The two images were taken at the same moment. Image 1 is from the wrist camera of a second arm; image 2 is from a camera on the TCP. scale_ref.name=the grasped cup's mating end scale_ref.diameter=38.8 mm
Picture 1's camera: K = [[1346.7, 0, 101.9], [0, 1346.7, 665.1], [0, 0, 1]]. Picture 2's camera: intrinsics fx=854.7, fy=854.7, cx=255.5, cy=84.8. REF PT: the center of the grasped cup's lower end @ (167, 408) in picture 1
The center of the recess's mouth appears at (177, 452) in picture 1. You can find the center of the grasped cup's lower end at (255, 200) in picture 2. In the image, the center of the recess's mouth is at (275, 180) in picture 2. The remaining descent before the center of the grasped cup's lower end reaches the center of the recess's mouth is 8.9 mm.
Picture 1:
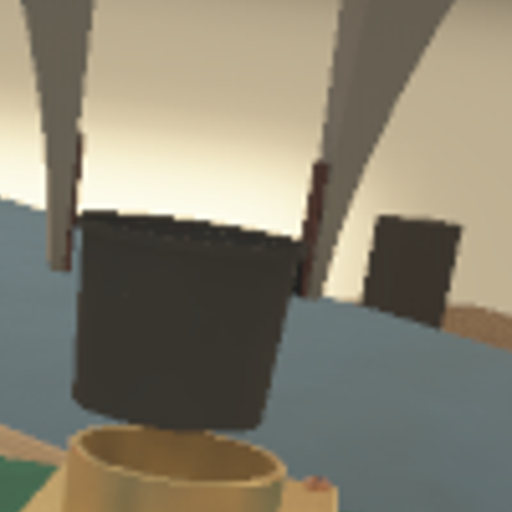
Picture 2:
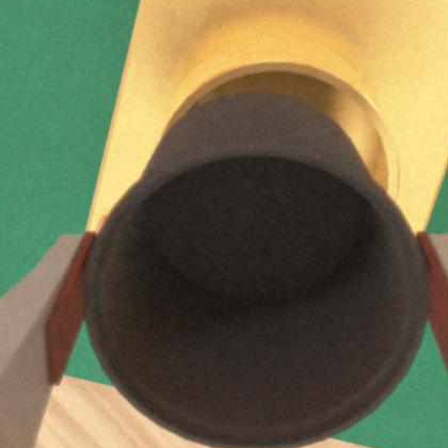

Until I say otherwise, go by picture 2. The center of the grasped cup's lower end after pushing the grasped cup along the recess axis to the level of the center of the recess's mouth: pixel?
(256, 181)
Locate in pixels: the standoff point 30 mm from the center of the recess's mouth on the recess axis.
(279, 255)
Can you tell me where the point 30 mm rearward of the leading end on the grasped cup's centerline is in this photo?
(255, 286)
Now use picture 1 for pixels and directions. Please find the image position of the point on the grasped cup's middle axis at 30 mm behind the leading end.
(188, 255)
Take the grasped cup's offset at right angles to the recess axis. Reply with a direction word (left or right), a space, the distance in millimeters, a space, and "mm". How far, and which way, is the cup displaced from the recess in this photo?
left 3.4 mm
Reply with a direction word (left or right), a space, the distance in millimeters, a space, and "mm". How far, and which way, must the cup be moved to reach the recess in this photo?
right 3.4 mm
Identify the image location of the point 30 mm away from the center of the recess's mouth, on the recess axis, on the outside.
(199, 304)
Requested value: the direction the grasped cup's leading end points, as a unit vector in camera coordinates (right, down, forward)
[-0.12, 0.91, 0.39]
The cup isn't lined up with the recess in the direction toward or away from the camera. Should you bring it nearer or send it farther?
Farther
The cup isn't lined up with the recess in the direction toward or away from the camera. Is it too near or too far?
Too near
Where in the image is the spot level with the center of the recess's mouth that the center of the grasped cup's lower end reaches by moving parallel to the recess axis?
(161, 451)
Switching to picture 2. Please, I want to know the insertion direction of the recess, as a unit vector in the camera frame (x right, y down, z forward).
[0.00, -0.26, 0.96]
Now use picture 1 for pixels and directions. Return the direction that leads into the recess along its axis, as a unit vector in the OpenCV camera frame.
[-0.12, 0.91, 0.40]
